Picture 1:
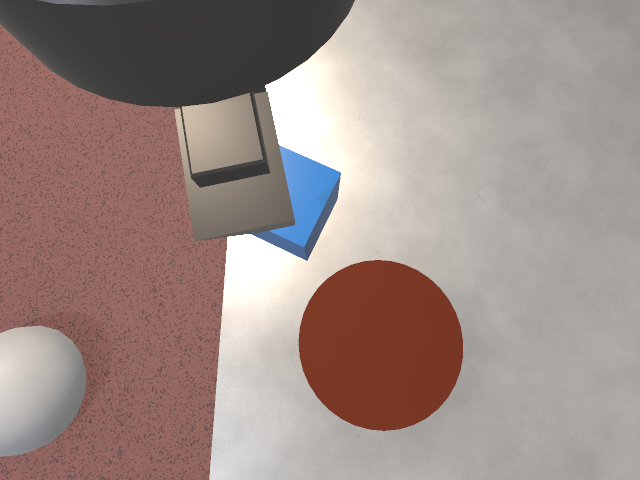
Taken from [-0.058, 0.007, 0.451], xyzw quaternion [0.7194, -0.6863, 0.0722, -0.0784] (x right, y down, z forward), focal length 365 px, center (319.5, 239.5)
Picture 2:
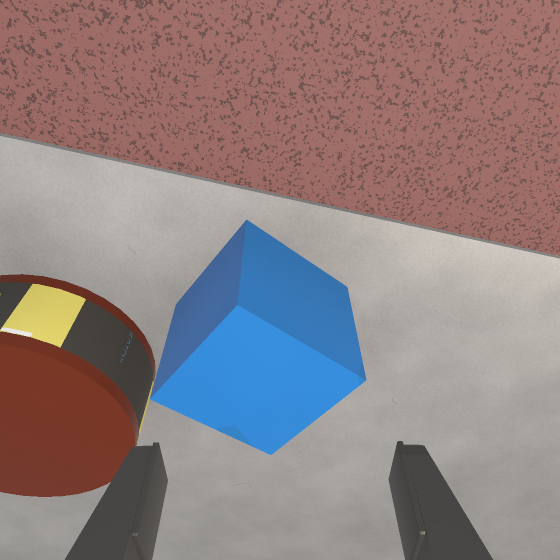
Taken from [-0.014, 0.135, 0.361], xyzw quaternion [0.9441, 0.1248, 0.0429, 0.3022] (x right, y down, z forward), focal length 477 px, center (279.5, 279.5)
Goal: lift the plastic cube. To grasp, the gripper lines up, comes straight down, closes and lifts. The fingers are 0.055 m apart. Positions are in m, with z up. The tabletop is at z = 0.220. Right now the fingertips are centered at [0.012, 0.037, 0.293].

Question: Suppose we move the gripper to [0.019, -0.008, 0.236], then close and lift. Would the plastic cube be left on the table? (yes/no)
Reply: yes

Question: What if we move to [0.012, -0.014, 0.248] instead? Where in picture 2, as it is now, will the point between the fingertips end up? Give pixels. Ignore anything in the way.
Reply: [243, 432]

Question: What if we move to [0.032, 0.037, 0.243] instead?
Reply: [336, 337]

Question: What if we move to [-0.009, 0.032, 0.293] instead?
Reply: [188, 458]

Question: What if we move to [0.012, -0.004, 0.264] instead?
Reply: [246, 455]

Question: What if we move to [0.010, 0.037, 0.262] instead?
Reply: [268, 366]

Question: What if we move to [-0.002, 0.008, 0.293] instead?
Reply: [199, 512]
